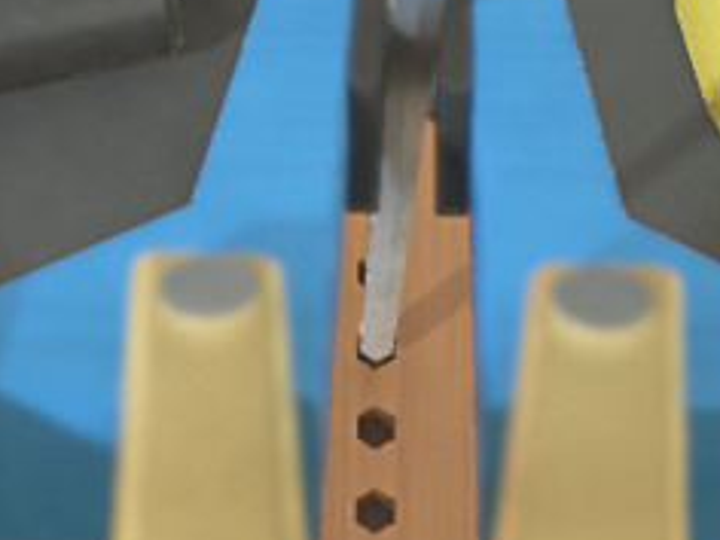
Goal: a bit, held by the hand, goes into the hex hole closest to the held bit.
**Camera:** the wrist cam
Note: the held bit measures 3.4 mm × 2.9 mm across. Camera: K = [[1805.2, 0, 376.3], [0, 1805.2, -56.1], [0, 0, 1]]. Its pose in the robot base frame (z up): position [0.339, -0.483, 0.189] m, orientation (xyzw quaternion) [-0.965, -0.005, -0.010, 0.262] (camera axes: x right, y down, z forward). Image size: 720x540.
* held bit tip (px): (376, 343)
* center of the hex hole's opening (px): (376, 347)
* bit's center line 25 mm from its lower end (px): (387, 253)
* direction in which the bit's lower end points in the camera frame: [-0.03, 0.49, 0.87]
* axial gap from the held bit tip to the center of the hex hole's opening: 3.2 mm
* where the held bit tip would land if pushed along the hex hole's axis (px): (375, 354)
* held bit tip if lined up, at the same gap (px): (376, 336)
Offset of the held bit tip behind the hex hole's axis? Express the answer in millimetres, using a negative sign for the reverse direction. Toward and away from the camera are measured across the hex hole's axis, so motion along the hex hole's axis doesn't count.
-0.7
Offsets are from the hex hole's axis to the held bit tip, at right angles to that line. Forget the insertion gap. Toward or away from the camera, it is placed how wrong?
Too much toward the camera
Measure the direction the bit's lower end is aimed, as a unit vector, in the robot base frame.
[-0.01, 0.02, -1.00]
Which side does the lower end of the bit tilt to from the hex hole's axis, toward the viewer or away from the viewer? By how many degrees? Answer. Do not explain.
1.3° away
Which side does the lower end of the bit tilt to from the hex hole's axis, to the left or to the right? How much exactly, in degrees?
0.8° left
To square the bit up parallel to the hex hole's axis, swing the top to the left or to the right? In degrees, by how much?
0.8° left
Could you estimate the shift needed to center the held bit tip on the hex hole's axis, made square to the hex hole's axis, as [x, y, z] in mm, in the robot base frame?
[0.0, 0.7, 0.0]
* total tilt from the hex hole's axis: 1.5°
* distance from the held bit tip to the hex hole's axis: 0.7 mm
